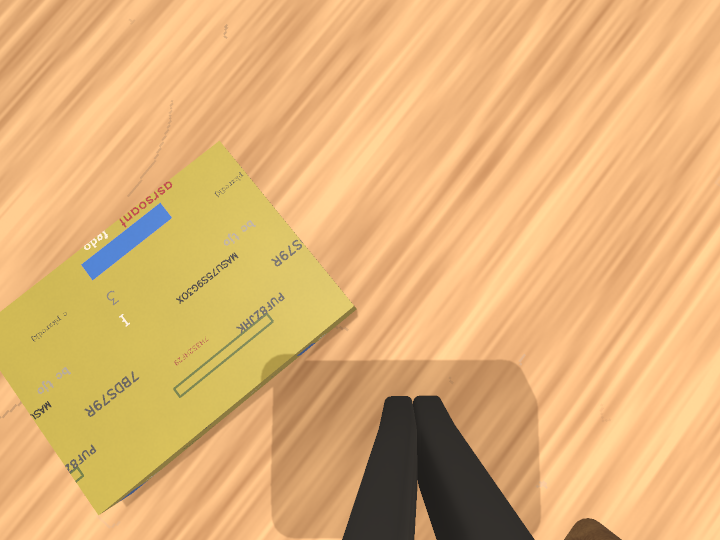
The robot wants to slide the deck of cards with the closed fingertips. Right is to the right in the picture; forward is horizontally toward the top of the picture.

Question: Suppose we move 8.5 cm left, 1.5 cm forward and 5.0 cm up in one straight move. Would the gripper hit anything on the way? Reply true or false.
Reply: false
